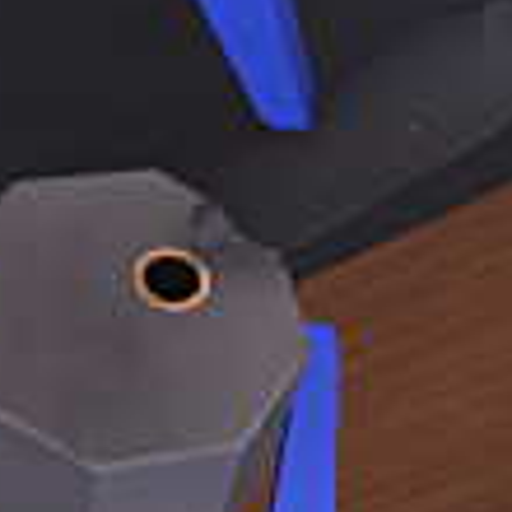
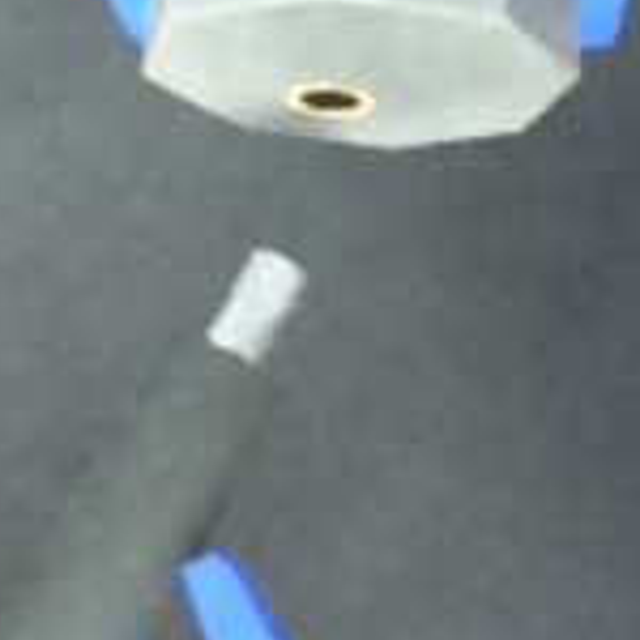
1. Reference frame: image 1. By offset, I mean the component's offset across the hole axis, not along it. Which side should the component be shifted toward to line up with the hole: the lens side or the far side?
the far side
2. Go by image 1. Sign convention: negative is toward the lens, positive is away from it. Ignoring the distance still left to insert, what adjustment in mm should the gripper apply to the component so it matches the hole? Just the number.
4.1
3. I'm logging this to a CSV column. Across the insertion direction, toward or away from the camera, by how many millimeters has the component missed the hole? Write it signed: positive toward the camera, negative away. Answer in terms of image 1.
4.1
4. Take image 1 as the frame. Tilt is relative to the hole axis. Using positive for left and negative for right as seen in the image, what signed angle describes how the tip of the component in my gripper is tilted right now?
24°
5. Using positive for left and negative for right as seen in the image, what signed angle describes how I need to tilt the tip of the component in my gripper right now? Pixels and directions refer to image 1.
-24°
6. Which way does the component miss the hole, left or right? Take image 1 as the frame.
right
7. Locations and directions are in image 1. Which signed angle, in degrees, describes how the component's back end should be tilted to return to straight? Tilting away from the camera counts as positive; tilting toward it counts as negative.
+8°
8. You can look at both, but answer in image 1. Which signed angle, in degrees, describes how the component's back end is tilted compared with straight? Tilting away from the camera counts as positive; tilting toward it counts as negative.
-8°
